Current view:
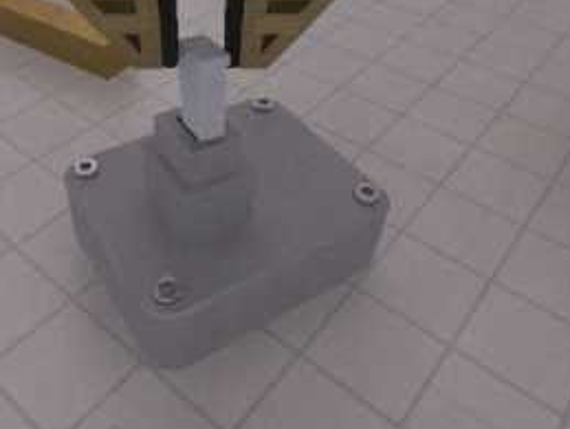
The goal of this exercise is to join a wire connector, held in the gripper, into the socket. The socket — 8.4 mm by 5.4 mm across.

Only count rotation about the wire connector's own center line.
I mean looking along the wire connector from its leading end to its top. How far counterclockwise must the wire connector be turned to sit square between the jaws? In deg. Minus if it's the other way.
+27
